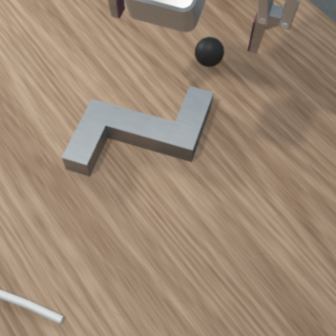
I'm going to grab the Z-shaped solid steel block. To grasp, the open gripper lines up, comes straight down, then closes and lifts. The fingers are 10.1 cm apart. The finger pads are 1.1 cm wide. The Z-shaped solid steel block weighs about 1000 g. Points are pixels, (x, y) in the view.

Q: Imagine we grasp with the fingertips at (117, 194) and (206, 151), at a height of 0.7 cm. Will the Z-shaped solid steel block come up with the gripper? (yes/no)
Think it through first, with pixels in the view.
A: Way in: clear.
The fingers overlap it by 1.6 cm from their tips.
They only catch its edge, so the first finger pushes it aside.
Answer: no
